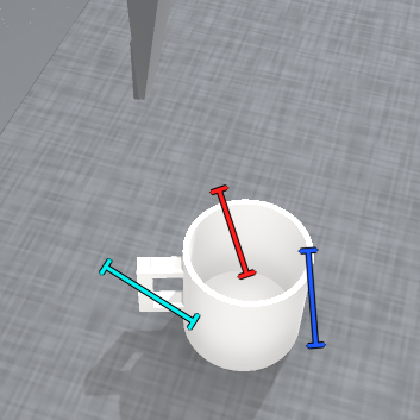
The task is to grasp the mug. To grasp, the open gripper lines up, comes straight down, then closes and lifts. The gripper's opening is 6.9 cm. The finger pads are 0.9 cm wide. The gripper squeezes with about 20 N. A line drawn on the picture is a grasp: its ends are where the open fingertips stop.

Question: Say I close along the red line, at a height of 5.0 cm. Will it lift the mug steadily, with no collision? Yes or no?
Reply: Yes
